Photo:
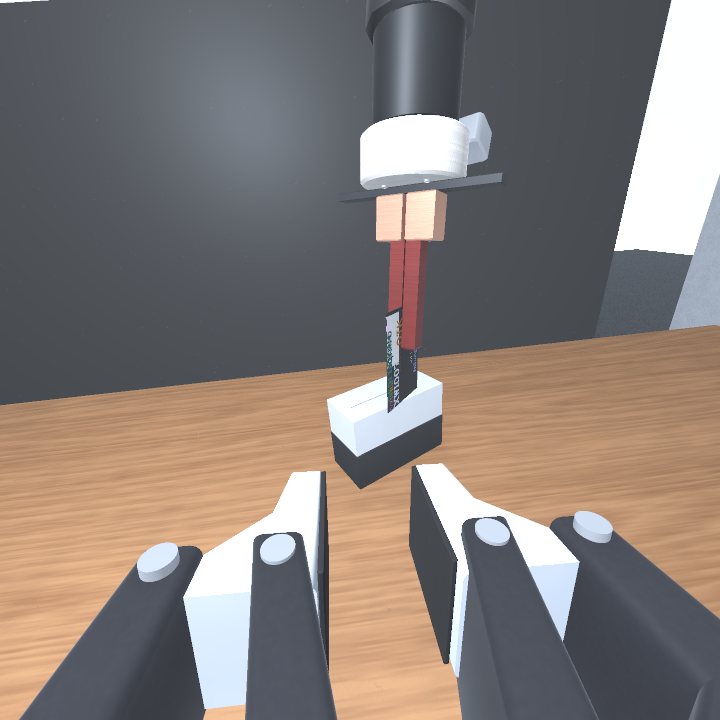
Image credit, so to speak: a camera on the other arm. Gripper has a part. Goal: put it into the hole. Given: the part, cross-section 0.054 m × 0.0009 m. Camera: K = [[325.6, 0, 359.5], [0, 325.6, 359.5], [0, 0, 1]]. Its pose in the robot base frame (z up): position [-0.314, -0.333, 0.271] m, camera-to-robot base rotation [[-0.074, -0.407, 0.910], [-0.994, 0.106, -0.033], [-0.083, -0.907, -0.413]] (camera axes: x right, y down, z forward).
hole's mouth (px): (375, 396)
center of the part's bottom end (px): (403, 399)
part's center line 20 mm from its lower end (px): (403, 379)
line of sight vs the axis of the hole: 59°
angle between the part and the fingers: 6°
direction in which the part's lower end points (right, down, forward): [0.05, 0.92, 0.38]
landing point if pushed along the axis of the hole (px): (403, 401)
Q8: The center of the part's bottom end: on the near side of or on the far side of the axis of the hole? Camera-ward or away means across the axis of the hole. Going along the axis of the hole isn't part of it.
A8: near side
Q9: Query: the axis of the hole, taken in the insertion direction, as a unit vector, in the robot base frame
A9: [0.00, 0.00, -1.00]
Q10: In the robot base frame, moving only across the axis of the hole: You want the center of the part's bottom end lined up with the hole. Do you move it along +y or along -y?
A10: +y
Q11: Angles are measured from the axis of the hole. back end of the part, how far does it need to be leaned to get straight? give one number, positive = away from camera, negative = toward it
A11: -2°
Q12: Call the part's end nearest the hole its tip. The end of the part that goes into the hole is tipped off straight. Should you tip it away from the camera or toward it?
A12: away
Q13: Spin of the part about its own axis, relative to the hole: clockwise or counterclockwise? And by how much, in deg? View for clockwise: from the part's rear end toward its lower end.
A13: 22° counterclockwise
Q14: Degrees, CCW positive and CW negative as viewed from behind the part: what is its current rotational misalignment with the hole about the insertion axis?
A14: 22°
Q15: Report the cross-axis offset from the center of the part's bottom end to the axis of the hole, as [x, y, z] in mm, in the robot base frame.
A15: [13.9, 23.7, 0.0]
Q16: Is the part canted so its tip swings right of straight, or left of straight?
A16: Left
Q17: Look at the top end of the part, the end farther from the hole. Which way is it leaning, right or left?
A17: Right
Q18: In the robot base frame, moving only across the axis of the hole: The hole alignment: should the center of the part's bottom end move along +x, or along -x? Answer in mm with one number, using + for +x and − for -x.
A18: 13.9
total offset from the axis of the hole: 27.5 mm
